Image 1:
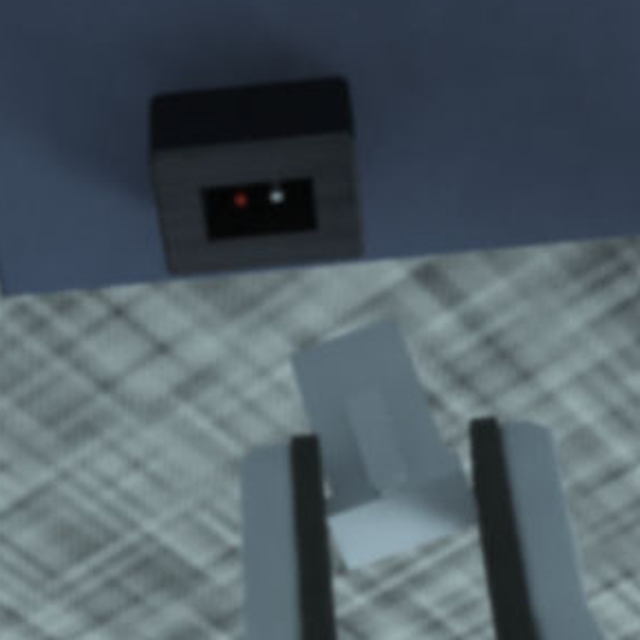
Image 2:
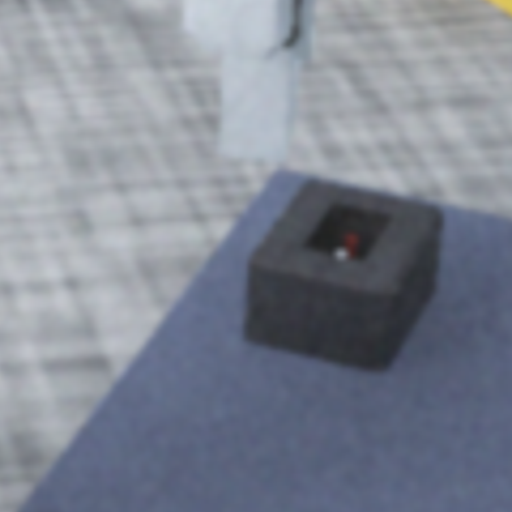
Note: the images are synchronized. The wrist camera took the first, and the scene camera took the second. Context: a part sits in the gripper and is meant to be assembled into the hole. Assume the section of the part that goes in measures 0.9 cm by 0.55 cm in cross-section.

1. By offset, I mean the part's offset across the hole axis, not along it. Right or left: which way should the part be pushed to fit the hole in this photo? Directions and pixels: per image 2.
It should be pushed to the right.
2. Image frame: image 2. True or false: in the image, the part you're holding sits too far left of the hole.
True
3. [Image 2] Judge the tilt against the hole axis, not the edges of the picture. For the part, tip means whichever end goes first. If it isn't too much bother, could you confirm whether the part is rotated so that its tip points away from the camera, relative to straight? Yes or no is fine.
Yes
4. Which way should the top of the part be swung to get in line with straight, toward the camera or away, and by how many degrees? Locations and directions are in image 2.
Away from the camera, 9°
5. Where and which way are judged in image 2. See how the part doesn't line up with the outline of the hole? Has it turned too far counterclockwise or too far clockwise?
counterclockwise
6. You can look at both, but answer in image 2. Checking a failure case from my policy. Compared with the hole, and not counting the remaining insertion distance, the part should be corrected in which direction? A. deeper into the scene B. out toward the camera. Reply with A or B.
A
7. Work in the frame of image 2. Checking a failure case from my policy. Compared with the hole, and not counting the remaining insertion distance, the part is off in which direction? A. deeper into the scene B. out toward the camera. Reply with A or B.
B
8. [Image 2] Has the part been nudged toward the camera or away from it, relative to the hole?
Toward it
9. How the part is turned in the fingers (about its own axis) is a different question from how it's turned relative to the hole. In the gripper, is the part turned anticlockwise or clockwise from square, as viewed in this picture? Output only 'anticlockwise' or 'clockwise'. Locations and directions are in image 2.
anticlockwise
